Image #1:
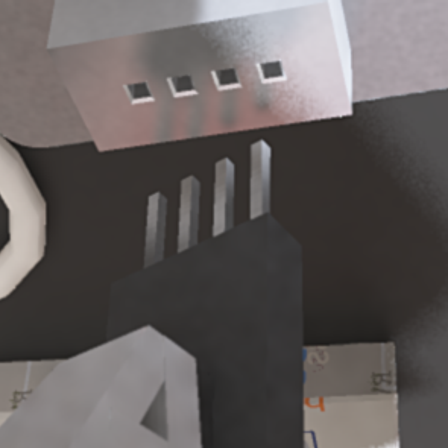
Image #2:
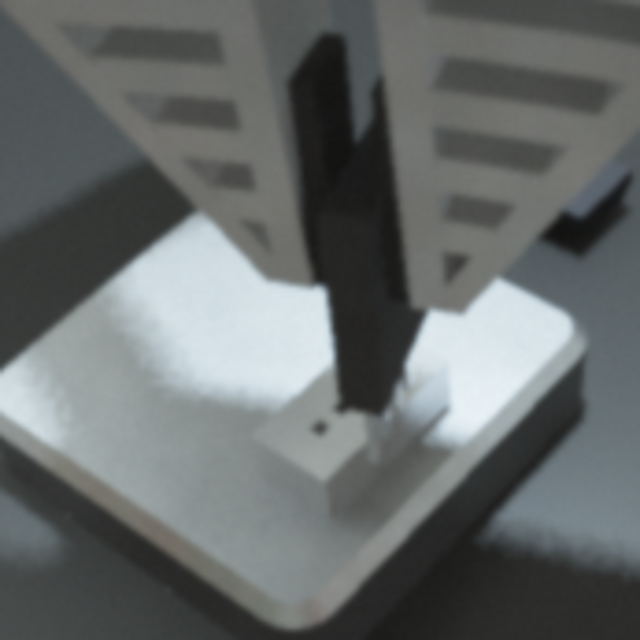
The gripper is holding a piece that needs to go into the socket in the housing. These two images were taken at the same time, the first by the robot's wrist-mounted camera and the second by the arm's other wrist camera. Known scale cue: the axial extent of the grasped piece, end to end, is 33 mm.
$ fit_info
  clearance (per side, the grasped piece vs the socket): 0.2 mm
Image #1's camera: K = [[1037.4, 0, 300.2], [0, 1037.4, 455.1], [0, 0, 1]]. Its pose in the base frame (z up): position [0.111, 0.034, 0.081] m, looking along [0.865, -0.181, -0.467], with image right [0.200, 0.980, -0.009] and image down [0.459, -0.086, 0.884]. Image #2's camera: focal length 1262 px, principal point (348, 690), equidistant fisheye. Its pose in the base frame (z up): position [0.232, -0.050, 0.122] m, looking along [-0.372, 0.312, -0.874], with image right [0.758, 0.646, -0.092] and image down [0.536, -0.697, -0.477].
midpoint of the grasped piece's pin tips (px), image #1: (207, 173)
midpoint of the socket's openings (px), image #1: (204, 82)
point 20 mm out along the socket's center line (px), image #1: (189, 295)
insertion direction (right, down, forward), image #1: [0.01, -0.88, 0.47]
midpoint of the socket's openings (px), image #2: (351, 397)
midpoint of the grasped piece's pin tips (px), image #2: (390, 421)
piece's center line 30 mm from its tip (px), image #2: (372, 195)
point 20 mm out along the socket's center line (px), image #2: (332, 261)
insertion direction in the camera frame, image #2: [0.09, 0.48, 0.87]
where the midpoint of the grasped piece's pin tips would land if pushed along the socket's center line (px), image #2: (392, 436)
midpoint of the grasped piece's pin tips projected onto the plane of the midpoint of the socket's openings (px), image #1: (209, 151)
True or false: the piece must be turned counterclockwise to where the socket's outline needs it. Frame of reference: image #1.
False
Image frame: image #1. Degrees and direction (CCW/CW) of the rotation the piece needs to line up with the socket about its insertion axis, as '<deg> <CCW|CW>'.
22 CW
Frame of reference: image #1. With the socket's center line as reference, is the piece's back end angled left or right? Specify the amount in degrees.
right, 1 deg
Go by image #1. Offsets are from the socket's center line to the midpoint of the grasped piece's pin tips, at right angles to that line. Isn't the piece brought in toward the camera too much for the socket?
No
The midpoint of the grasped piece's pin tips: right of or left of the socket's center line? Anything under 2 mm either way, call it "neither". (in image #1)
neither
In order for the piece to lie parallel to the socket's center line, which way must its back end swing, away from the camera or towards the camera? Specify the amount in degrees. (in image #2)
towards, 1 deg
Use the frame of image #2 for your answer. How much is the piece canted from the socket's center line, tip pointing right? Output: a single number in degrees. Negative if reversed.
-1
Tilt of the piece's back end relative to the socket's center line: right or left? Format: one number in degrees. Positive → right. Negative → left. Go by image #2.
1
